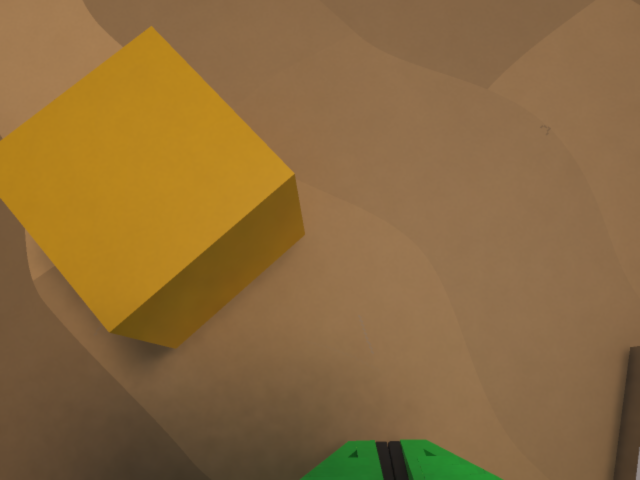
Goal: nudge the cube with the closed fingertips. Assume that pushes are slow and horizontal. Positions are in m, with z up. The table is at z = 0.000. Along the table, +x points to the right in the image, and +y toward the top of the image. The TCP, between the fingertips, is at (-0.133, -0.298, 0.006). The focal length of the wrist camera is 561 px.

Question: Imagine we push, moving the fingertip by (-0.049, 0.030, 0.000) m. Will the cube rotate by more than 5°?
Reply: Yes.
